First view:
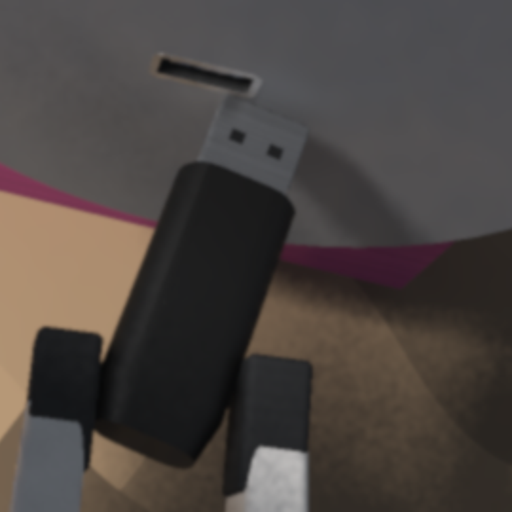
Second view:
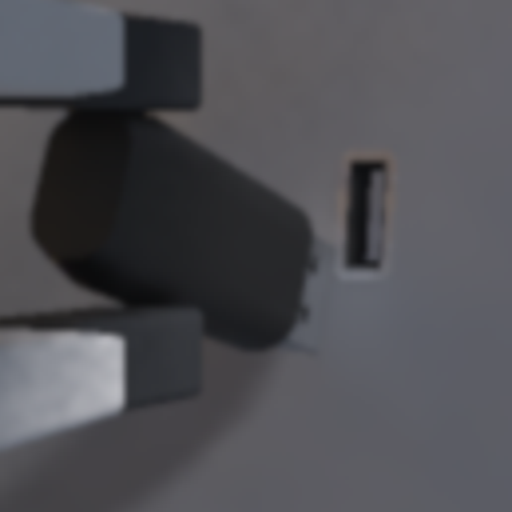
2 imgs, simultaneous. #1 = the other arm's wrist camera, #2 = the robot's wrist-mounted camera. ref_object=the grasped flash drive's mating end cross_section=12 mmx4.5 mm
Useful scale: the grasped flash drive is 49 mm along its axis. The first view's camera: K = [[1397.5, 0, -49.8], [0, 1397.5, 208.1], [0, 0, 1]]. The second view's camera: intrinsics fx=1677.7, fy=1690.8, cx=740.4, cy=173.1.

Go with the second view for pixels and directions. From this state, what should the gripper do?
Tilt the grasped flash drive's back end 9.4° down in the image and 4.5° away from the camera, pivoting on its leading end. Turn it 2.9° counterclockwise, as seen from its back end. Move the grasped flash drive 10 mm up in the image and 4 mm toward the camera. Then push it straight in.
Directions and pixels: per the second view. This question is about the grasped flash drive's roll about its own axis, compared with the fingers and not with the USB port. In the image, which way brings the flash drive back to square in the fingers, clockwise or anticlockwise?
anticlockwise
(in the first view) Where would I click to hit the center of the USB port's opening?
(204, 75)
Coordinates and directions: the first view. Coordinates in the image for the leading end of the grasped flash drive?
(264, 117)
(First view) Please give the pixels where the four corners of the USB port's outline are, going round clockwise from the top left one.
(161, 56), (254, 78), (246, 94), (156, 72)
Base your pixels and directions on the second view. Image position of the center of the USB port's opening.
(365, 215)
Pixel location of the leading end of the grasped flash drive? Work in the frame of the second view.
(310, 298)
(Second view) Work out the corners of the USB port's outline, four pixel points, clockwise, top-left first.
(349, 160), (387, 160), (381, 270), (342, 270)
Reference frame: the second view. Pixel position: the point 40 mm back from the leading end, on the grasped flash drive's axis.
(133, 208)
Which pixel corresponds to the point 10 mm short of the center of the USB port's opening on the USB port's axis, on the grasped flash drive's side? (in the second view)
(321, 206)
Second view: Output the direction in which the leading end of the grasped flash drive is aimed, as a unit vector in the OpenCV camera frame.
[0.15, 0.27, 0.95]
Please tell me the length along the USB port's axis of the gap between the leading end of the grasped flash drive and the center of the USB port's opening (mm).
1 mm
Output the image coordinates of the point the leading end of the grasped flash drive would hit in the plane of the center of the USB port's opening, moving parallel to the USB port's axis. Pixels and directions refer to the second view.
(315, 299)
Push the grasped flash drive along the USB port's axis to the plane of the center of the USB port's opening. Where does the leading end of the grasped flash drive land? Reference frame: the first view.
(265, 109)
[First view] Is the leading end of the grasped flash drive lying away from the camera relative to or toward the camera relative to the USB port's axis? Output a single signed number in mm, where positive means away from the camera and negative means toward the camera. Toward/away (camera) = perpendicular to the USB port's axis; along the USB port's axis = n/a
7
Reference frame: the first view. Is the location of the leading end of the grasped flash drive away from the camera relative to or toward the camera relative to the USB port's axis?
away
